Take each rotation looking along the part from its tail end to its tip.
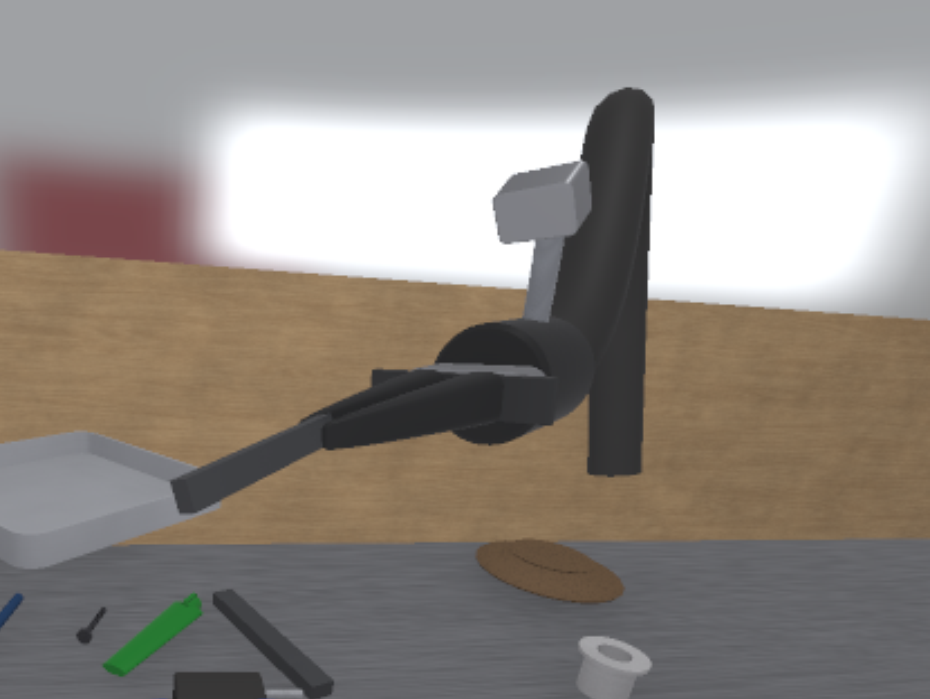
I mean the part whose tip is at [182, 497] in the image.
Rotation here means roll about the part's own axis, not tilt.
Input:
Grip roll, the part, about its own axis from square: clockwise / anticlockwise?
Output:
Clockwise
